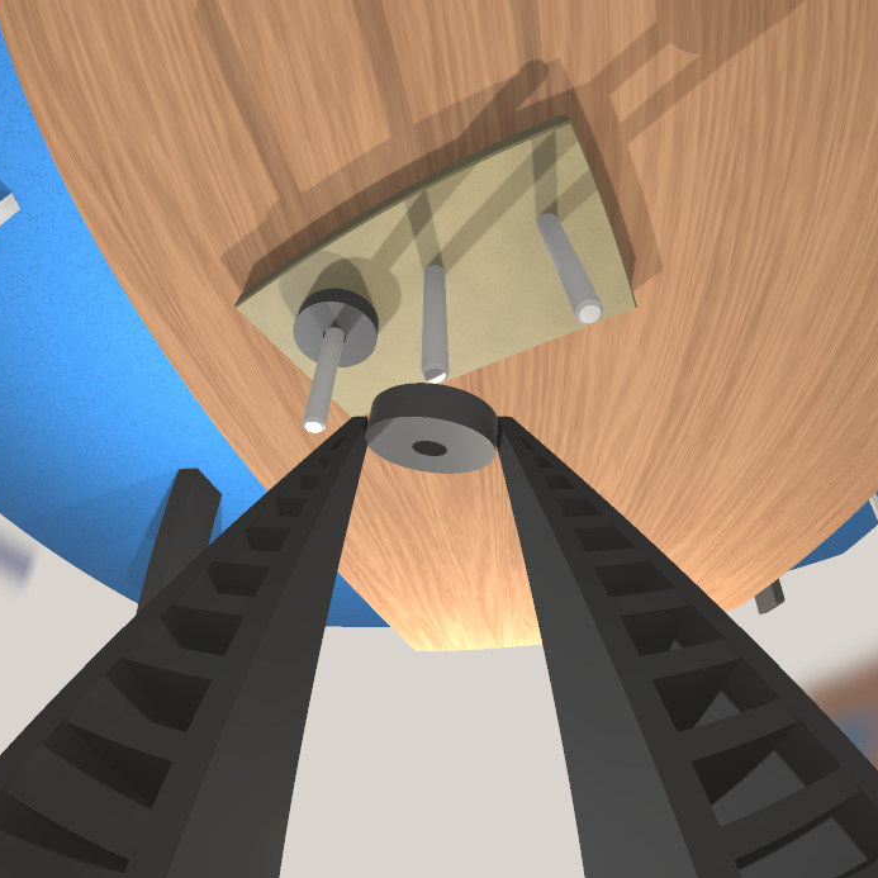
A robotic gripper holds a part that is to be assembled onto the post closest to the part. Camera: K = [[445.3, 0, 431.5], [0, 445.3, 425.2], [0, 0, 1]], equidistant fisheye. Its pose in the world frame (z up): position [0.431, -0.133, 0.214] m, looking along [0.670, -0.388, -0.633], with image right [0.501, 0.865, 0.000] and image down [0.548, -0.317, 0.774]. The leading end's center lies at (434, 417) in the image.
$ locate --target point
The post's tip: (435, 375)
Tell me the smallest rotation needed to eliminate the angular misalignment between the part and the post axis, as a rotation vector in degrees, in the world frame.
[-13, -7, 0]

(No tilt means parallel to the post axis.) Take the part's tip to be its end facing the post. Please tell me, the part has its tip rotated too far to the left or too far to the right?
Too far to the right.

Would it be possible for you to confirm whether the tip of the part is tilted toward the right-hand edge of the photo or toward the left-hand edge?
It is tilted toward the right-hand edge.

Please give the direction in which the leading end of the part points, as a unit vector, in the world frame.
[-0.11, 0.22, -0.97]

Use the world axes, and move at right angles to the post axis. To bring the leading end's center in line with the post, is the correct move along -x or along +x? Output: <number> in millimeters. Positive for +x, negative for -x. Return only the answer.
-3

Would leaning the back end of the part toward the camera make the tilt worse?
No

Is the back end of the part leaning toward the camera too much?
No

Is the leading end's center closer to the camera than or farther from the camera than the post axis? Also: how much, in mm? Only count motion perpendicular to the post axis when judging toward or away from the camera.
farther, 4 mm

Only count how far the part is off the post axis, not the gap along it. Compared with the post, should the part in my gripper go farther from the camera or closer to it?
It should go closer to the camera.

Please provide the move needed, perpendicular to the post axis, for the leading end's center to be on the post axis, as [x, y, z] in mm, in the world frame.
[-3.2, 2.1, 0.0]

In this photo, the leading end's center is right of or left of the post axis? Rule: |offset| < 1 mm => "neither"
neither

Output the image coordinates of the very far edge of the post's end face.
(435, 383)

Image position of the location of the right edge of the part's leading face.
(497, 424)

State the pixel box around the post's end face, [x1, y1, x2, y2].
[424, 368, 445, 383]

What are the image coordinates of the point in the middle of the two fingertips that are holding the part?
(432, 428)

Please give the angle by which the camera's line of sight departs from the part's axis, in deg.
61.9°

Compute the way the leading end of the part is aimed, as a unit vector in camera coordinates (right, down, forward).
[0.13, -0.88, 0.45]

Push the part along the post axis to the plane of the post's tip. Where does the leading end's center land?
(434, 385)
